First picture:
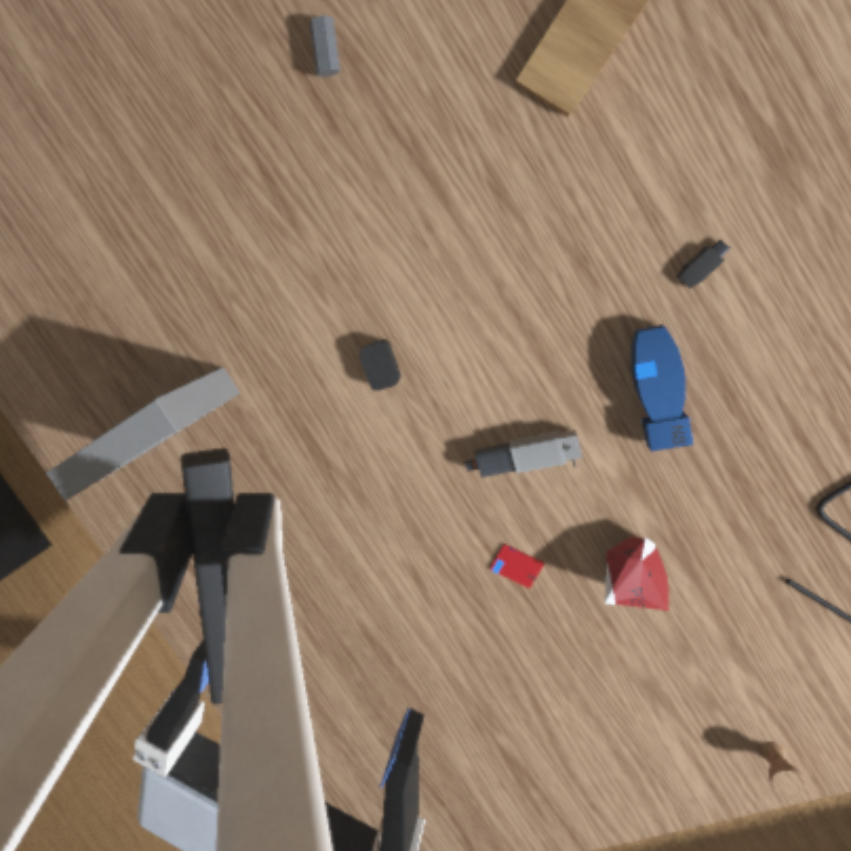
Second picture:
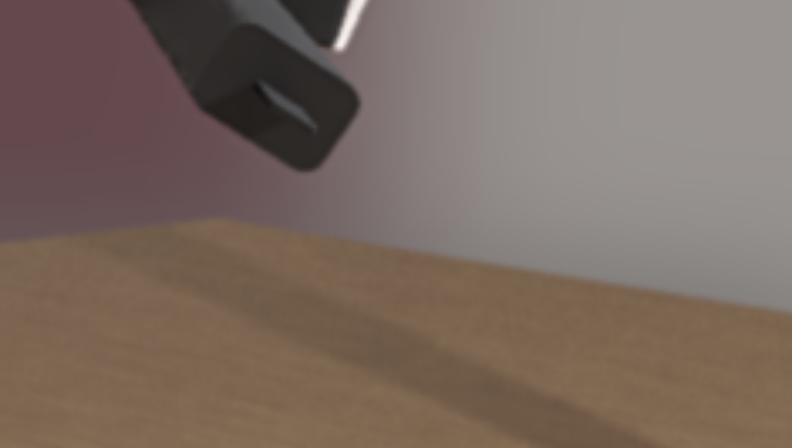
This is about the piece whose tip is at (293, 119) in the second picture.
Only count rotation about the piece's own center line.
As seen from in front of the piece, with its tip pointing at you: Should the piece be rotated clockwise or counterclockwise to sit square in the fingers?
counterclockwise
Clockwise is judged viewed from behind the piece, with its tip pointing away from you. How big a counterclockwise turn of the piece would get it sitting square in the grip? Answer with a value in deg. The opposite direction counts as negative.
-17
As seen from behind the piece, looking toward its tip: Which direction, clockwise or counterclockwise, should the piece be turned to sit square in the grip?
clockwise
